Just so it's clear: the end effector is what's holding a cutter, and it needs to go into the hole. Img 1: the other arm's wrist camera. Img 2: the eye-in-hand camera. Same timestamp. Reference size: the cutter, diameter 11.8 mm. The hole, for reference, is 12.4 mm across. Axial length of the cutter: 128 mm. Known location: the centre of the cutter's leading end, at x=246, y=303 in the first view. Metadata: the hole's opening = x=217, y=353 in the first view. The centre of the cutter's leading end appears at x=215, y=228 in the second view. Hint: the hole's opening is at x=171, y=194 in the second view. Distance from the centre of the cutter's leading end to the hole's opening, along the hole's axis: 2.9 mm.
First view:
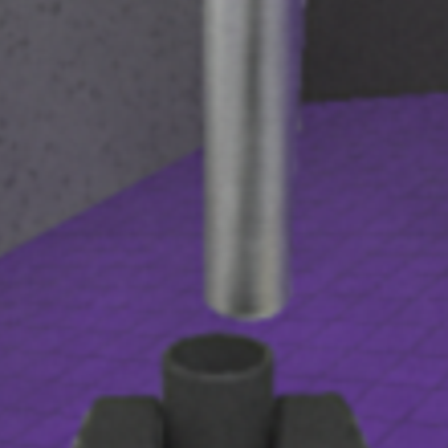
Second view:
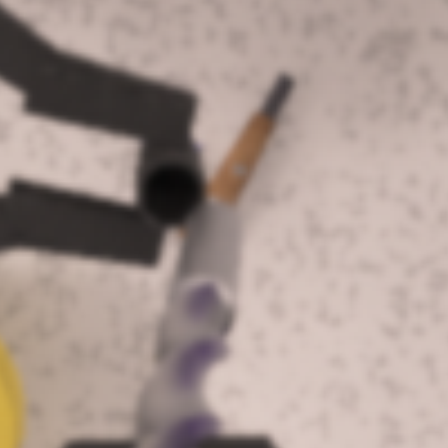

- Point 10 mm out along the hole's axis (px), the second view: x=172, y=205
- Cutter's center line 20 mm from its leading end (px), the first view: x=250, y=160

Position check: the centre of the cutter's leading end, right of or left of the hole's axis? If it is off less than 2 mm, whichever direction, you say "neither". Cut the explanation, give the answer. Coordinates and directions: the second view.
Right

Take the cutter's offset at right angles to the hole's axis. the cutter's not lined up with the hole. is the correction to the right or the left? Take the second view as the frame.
to the left
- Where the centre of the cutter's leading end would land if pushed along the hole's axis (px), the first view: x=246, y=323
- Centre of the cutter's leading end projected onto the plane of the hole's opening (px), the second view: x=214, y=225
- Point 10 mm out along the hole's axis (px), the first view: x=216, y=280

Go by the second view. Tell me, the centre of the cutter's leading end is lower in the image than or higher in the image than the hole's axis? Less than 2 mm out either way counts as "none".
Lower

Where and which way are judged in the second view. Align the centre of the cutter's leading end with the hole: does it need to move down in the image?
No
